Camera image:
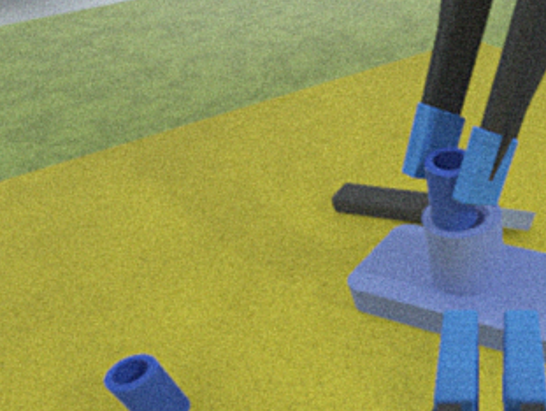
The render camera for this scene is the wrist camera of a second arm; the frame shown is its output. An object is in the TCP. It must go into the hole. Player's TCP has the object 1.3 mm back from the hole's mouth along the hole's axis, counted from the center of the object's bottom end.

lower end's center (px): (453, 217)
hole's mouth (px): (461, 214)
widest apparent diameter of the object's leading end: 45 px
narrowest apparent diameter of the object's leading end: 29 px
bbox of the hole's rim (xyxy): [439, 202, 484, 227]
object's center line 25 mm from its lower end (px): (449, 164)
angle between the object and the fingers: 32°
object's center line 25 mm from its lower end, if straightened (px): (447, 160)
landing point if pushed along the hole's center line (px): (454, 219)

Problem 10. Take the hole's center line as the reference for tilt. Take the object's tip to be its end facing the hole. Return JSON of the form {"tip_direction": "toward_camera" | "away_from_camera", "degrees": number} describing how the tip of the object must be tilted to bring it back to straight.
{"tip_direction": "toward_camera", "degrees": 6}

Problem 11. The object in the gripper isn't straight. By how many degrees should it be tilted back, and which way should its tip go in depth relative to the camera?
6°, tip toward the camera

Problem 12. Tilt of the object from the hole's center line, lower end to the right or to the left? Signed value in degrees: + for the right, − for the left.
-2

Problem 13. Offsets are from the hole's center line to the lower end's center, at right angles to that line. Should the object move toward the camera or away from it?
away

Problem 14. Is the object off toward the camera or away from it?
toward
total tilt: 7°
